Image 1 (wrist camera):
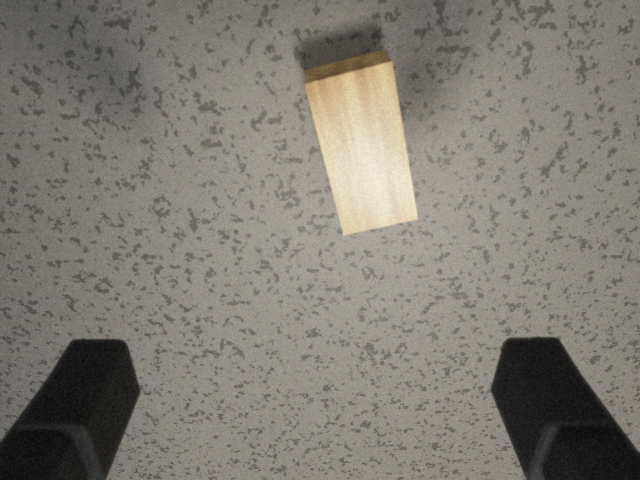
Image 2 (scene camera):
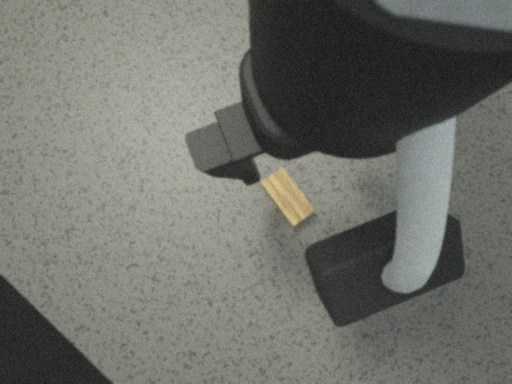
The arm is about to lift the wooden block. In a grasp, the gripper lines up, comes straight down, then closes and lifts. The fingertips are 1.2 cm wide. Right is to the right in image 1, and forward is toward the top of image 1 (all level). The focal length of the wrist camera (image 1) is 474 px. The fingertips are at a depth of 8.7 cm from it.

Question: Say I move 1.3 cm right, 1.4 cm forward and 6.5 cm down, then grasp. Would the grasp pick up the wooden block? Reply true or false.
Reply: true

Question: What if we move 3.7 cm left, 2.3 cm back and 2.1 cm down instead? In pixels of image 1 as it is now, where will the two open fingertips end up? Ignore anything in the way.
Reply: [31, 371] and [301, 370]

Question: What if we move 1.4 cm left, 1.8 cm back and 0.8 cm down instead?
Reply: [97, 400] and [403, 398]

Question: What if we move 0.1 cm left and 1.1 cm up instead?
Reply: [108, 419] and [514, 416]
